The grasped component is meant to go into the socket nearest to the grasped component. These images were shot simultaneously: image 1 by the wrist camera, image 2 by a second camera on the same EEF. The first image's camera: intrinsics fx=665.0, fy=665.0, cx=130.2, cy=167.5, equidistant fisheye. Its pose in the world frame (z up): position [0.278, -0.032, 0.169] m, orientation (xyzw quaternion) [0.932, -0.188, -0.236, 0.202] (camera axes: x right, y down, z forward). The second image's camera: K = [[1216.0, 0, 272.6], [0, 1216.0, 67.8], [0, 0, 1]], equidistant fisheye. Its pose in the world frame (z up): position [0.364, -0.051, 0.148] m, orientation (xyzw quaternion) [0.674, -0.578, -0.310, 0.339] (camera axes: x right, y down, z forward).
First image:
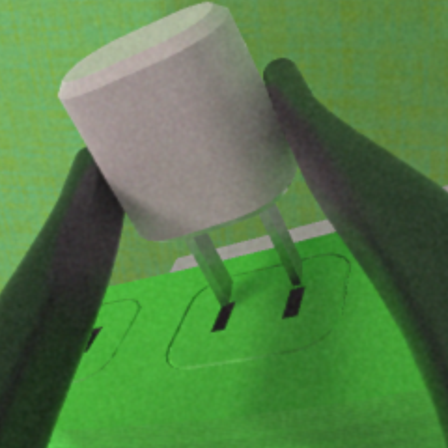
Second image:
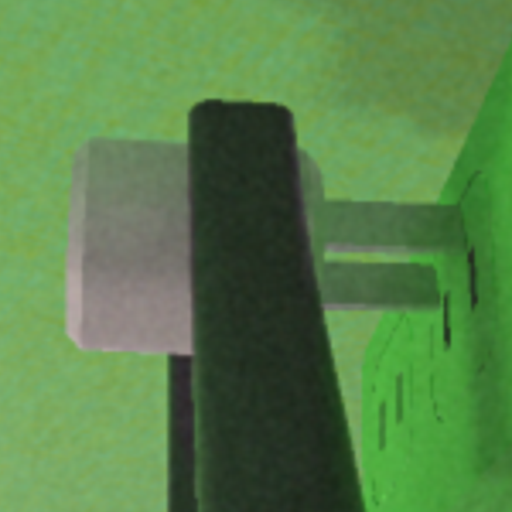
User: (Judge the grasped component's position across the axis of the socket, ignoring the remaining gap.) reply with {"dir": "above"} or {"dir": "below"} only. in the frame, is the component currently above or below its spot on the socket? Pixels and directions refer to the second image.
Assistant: {"dir": "above"}
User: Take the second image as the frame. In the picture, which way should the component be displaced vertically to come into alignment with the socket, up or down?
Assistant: Down
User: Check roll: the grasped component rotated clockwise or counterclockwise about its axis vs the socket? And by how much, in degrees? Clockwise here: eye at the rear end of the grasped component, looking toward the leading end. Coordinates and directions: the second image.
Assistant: 8° counterclockwise
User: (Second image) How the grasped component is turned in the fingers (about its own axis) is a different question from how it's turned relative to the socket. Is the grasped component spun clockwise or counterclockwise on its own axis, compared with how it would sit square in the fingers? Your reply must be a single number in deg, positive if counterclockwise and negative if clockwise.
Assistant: -9
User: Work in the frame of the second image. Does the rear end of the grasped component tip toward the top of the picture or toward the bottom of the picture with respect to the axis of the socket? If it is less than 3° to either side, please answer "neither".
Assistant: neither
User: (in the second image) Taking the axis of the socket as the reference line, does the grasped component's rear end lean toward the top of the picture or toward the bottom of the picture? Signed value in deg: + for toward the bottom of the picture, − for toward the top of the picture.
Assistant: +2
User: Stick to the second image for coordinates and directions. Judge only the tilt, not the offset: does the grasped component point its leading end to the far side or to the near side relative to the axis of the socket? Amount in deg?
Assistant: 3° to the far side
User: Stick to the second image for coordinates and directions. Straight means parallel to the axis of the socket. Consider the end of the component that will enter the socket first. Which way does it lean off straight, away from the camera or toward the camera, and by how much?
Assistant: Away from the camera, 3°
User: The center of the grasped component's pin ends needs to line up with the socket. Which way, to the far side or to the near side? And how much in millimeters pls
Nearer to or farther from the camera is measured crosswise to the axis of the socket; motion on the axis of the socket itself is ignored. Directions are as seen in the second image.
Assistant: 2 mm to the near side
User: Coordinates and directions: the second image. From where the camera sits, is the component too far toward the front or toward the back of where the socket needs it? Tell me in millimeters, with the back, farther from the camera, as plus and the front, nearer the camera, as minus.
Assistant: +2 mm
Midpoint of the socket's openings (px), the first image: (257,309)
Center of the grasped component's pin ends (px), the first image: (262,285)
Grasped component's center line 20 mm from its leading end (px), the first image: (213,188)
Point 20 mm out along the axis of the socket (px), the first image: (205,208)
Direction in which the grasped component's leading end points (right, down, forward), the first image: [0.46, 0.82, 0.33]
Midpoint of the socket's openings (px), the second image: (459,300)
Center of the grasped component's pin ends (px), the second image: (450,260)
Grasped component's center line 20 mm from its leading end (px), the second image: (288,254)
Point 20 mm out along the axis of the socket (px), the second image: (293,290)
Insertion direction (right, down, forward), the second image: [0.99, 0.09, 0.08]
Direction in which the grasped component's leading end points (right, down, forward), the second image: [0.99, 0.06, 0.13]
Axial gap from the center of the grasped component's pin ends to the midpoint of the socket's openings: 1 mm
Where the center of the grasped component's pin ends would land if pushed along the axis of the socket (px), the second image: (457,260)
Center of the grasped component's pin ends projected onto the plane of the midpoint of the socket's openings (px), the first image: (264,289)
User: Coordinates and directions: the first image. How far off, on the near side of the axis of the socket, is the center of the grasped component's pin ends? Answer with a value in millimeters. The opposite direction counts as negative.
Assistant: -5
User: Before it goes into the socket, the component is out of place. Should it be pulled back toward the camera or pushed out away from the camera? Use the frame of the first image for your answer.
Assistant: Pulled back
